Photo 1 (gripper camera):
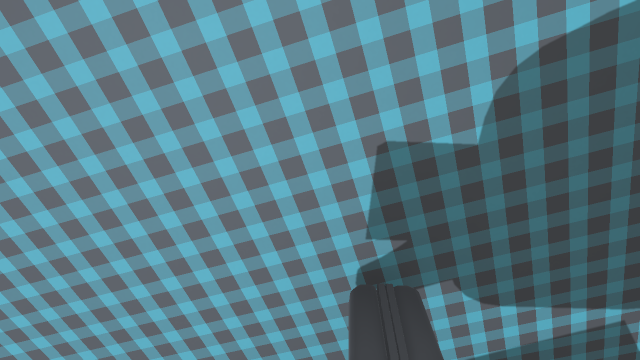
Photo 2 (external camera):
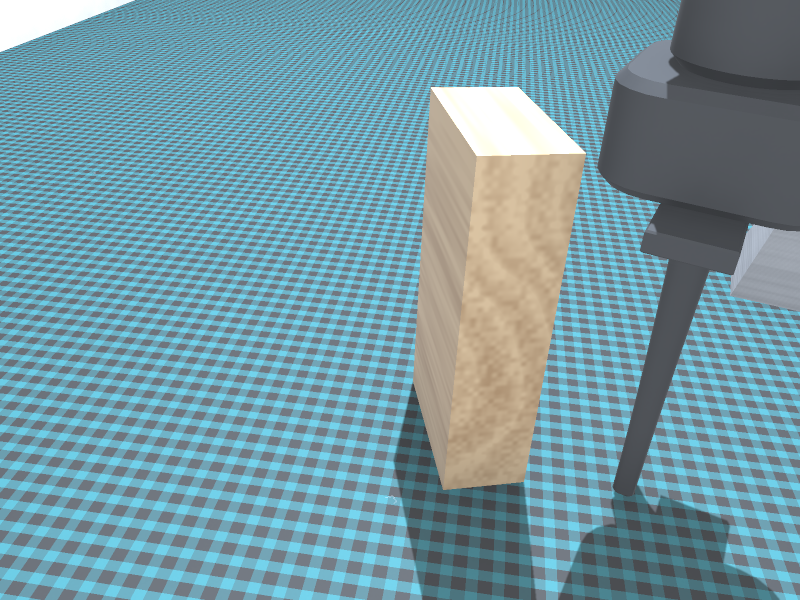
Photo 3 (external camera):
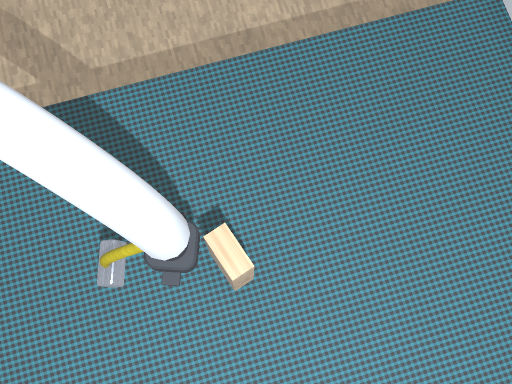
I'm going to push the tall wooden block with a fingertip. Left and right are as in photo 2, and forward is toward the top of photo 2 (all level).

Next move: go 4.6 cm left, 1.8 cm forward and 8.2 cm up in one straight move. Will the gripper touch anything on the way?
Yes
